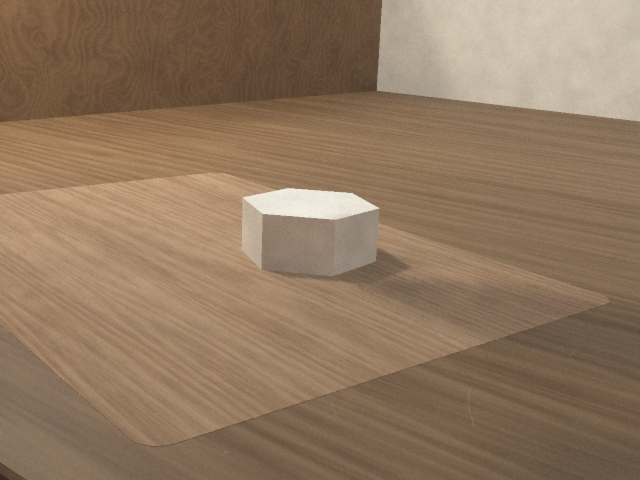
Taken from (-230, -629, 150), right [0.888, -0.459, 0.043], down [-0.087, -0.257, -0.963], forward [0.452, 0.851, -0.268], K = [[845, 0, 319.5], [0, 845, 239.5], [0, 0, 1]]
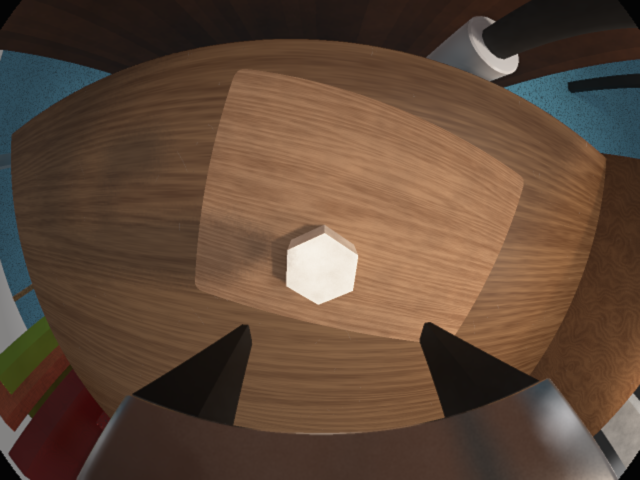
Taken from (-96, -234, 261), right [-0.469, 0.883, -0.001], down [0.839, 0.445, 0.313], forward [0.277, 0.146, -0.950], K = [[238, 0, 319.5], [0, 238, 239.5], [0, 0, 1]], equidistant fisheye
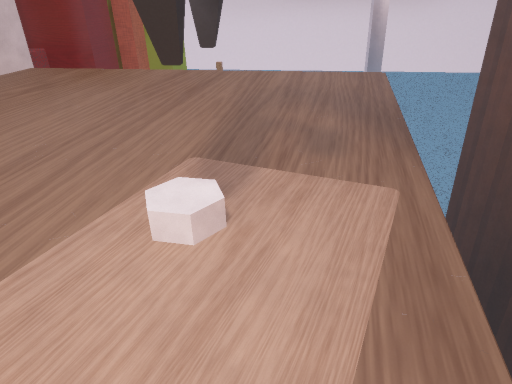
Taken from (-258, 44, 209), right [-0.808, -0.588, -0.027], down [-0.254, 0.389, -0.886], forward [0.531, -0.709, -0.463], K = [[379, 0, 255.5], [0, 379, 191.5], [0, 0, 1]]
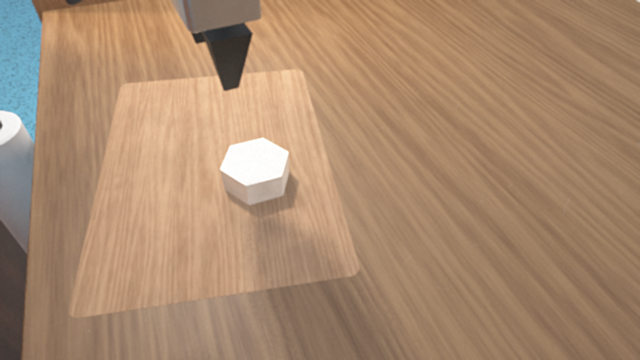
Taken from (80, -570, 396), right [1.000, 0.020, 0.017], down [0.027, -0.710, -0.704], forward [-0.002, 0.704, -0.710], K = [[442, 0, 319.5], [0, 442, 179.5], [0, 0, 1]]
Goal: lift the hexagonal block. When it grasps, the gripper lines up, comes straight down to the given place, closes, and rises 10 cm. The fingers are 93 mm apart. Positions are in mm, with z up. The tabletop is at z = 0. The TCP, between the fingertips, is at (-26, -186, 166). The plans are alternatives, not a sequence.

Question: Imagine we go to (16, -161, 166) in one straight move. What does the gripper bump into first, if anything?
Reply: Nothing

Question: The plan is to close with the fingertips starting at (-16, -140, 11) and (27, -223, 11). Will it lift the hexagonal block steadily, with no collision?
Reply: Yes

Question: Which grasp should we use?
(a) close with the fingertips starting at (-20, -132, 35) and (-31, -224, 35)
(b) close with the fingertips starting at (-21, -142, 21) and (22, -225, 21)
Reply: (b)

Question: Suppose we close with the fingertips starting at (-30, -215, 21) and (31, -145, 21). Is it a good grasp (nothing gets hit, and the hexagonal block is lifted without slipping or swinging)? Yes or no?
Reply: Yes

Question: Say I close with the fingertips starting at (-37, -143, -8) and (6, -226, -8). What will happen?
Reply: A finger hits the table on the way in.

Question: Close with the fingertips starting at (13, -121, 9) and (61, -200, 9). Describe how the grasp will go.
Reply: It slips out as the fingers close.

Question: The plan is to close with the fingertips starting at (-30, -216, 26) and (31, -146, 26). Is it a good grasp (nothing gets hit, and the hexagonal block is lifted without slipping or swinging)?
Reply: Yes.

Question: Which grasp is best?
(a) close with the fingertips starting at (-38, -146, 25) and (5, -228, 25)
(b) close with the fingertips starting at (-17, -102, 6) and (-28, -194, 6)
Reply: (a)

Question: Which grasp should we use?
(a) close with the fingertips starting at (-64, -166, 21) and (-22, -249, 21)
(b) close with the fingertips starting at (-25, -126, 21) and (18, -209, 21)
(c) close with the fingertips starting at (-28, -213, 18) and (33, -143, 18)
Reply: (c)
